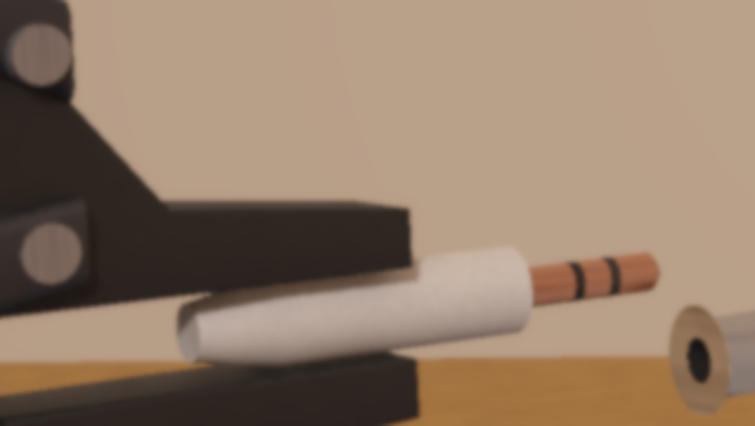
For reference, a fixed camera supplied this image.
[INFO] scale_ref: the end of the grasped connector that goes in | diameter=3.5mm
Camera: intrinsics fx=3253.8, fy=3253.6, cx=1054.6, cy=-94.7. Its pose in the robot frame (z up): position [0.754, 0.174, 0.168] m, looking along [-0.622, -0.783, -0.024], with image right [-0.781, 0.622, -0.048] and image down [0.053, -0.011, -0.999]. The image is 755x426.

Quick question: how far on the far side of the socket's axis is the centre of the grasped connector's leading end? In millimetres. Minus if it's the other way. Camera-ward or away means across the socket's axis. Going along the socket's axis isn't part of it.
2
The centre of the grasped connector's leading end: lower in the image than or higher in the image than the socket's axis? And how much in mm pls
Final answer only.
8 mm higher
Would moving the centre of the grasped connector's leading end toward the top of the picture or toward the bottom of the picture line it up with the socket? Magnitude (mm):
8 mm down
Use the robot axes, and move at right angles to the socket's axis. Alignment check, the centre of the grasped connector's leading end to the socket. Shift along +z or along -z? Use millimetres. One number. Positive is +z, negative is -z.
-8
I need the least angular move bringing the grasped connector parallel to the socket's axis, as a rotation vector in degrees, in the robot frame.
[0, 0, 1]
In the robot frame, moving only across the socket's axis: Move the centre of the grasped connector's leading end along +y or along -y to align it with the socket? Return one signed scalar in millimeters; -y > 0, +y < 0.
-3
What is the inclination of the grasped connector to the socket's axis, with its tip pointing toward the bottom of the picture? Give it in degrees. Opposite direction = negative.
0
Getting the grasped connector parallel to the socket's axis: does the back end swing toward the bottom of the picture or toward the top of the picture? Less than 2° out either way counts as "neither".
neither
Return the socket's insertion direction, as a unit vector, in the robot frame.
[-1.00, 0.00, 0.00]
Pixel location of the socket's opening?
(699, 360)
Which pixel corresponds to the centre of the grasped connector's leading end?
(652, 271)
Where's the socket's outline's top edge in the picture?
(695, 337)
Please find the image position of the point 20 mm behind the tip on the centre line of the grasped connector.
(448, 298)
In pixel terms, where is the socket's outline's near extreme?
(711, 358)
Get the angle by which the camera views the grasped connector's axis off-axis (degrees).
60
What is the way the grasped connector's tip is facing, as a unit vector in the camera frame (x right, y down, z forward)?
[0.79, -0.05, 0.61]
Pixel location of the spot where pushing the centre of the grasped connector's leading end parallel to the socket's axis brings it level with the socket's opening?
(676, 267)
